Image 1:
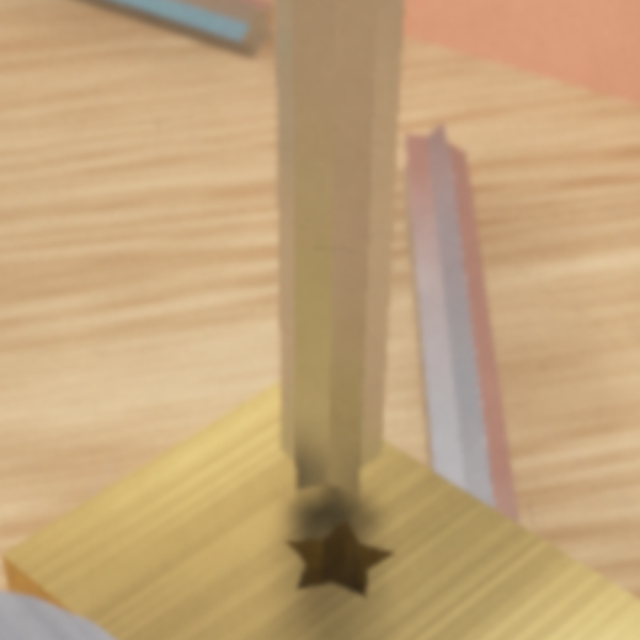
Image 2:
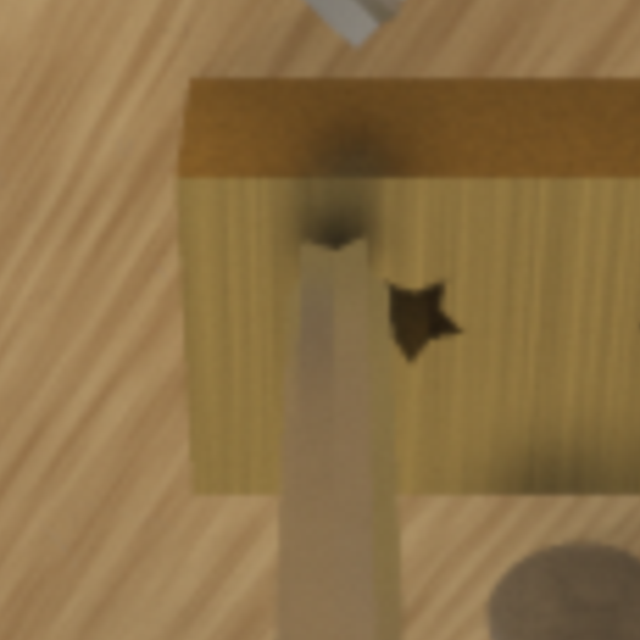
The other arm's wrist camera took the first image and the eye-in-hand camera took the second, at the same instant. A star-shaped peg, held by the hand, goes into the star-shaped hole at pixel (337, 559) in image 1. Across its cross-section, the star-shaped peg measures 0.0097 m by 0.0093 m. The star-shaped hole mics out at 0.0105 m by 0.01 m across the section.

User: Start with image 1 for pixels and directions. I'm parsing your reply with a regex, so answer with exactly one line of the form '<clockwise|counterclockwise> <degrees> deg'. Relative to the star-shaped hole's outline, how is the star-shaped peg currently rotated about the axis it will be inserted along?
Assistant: counterclockwise 4 deg
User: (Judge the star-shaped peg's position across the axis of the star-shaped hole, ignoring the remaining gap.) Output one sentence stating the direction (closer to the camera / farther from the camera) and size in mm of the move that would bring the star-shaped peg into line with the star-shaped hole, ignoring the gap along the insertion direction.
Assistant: Move it 9.8 mm closer to the camera.
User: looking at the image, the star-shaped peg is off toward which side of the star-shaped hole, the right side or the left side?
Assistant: the left side
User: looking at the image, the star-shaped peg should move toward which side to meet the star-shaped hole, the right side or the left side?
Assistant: the right side
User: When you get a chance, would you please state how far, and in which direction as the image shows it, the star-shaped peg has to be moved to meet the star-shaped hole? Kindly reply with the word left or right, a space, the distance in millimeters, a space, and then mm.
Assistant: right 0.9 mm
